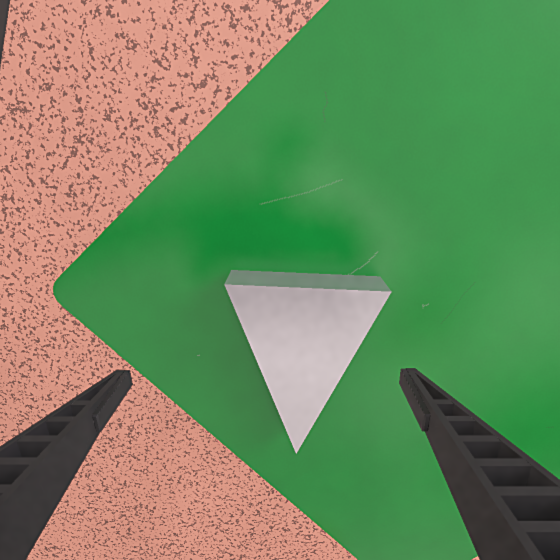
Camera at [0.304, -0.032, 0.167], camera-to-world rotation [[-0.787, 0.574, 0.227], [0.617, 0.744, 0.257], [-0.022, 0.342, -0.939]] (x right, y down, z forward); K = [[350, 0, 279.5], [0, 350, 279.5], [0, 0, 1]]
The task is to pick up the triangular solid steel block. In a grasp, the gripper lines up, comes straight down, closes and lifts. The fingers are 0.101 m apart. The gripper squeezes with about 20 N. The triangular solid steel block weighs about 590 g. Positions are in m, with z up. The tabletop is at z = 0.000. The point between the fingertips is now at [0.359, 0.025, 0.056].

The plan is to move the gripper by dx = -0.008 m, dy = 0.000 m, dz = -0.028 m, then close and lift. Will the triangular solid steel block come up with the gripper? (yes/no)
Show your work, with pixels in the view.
Open fingertips: [170, 331] and [396, 329]
Their height above the table: 0.028 m
Way in: clear.
Between the pads: nothing. They close 0.008 m short of it.
Answer: no

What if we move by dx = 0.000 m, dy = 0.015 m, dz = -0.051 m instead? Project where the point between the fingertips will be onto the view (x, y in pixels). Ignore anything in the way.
[288, 337]

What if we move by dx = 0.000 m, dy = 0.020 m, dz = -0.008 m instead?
[295, 395]

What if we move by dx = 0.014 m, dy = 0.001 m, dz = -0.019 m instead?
[243, 367]

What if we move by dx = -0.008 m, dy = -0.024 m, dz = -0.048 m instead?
[251, 274]

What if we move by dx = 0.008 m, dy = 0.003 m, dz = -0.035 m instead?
[259, 345]

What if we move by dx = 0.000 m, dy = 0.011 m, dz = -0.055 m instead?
[283, 327]
